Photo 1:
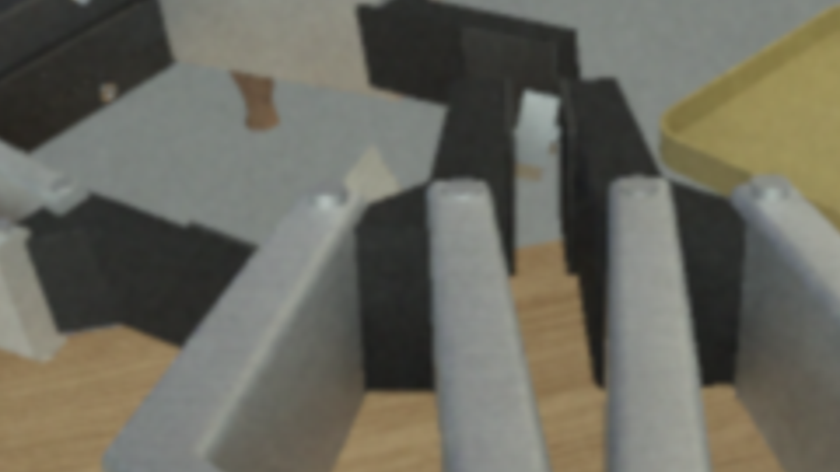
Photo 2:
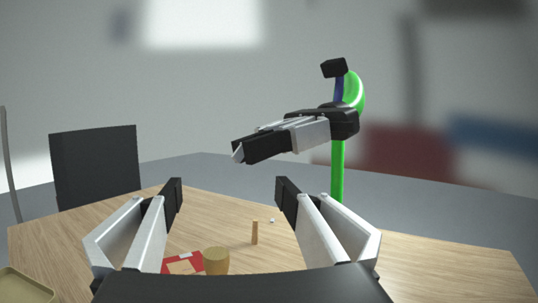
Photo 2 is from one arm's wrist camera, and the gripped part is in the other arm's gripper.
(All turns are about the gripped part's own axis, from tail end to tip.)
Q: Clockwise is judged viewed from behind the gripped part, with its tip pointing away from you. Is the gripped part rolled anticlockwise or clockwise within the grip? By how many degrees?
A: 13 degrees clockwise
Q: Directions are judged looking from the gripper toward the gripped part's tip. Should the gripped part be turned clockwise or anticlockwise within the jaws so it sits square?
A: anticlockwise
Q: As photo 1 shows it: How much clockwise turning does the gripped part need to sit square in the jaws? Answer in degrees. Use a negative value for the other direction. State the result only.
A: -13
